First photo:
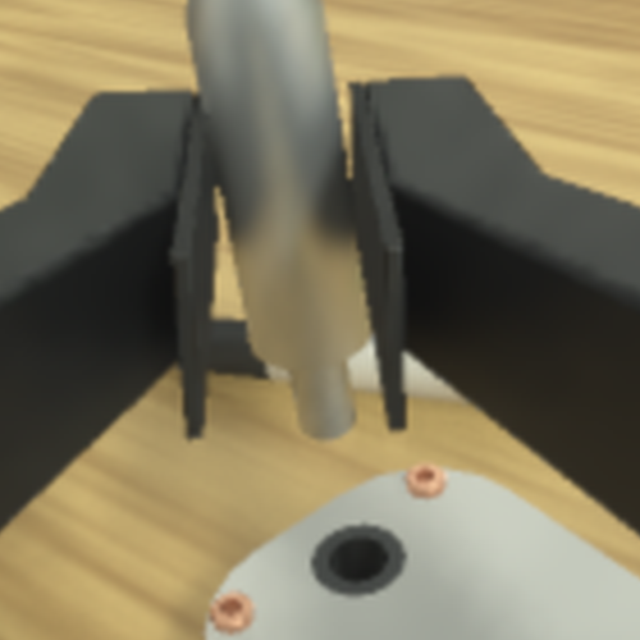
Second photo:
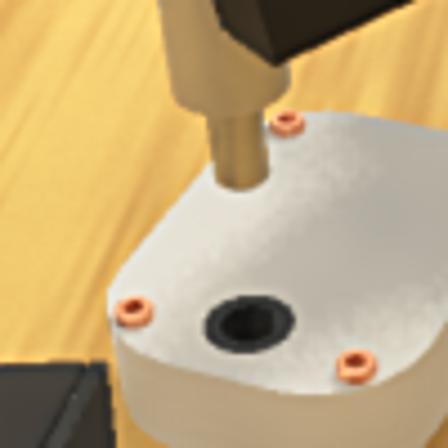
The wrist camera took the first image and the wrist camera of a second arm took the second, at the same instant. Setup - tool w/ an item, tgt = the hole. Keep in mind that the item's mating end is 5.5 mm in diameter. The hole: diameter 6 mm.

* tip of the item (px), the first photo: [328, 427]
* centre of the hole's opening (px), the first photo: [358, 559]
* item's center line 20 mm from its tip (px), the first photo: [296, 248]
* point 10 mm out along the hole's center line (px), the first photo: [345, 483]
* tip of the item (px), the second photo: [243, 180]
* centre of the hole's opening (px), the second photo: [249, 323]
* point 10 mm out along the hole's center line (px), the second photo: [239, 246]
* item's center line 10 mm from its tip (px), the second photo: [232, 92]
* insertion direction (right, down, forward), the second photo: [0.05, 0.75, 0.66]
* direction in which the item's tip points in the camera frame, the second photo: [0.05, 0.75, 0.66]
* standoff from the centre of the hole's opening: 18 mm
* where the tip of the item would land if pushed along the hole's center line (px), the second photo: [260, 322]
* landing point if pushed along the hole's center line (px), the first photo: [353, 568]
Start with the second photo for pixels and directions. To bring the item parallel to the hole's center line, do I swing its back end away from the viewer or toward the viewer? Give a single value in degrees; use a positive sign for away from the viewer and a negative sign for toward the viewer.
0
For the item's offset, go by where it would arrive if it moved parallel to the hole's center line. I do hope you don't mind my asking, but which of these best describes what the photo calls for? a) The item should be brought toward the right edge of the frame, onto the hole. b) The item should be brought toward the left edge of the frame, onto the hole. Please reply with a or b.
b
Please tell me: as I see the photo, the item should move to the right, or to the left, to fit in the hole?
To the left
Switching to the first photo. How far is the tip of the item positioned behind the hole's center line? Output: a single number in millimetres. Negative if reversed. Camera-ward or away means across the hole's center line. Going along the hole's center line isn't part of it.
-1
